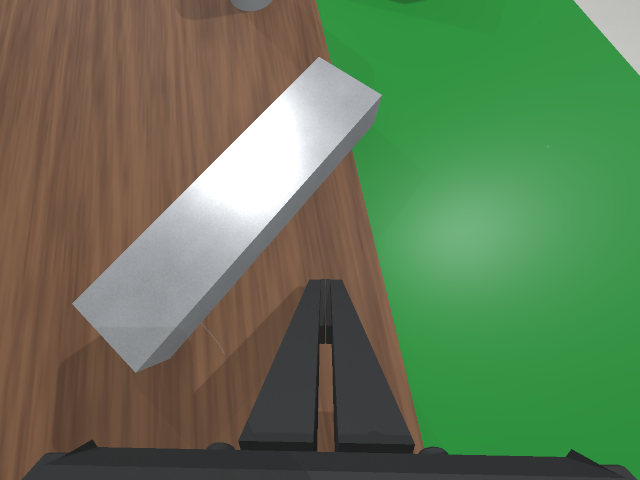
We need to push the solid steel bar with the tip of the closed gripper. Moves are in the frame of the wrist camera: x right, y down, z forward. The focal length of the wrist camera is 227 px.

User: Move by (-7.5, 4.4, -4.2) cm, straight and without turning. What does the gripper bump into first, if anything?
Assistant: Nothing

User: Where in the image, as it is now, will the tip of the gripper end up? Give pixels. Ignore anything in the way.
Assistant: (99, 446)

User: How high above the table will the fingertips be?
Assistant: 4.0 cm
